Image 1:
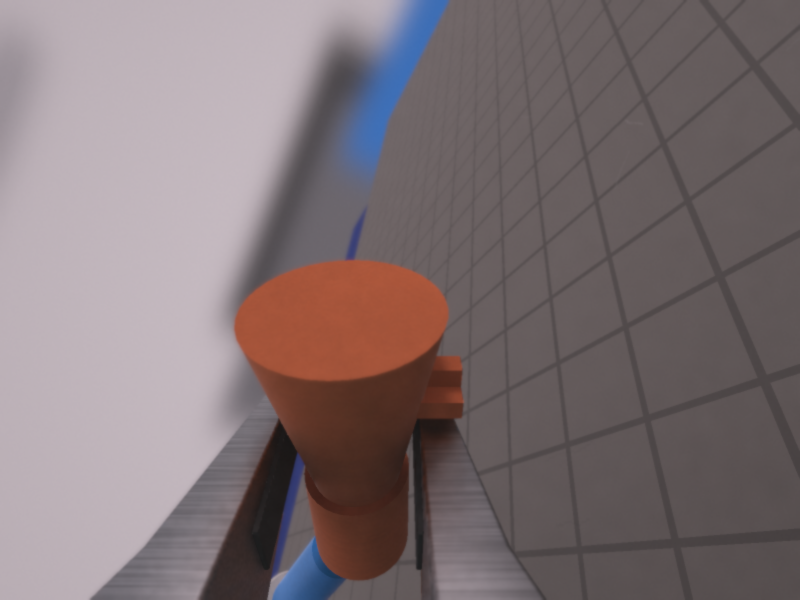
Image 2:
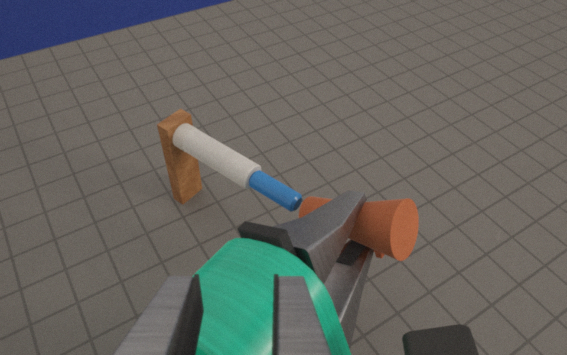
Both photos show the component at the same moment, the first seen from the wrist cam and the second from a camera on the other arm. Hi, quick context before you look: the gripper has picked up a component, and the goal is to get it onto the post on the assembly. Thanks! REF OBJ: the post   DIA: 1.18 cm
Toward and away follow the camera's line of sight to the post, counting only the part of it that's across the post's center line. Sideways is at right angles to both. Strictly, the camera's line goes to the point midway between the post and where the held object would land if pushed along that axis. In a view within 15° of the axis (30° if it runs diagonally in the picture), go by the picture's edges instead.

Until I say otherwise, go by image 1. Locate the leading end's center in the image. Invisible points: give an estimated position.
(362, 531)
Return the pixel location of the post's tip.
(339, 546)
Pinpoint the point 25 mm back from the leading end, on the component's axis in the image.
(356, 459)
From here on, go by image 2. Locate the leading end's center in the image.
(309, 213)
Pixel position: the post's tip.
(297, 204)
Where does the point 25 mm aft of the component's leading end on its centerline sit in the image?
(345, 219)
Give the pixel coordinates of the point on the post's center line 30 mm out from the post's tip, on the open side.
(341, 230)
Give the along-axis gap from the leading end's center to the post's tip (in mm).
8.2
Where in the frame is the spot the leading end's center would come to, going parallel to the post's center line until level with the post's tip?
(297, 206)
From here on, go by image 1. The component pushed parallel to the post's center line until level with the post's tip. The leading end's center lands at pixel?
(348, 548)
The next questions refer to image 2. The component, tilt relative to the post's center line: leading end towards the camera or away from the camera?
away
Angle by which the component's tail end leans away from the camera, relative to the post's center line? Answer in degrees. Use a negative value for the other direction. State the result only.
-21
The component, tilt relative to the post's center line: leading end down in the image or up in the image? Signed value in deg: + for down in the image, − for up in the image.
17
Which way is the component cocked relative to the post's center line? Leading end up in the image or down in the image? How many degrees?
17 degrees down
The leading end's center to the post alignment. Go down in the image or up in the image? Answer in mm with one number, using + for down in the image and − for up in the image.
-1.3
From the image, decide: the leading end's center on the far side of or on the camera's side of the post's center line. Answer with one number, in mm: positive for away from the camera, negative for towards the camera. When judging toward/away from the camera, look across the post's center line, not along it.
1.9
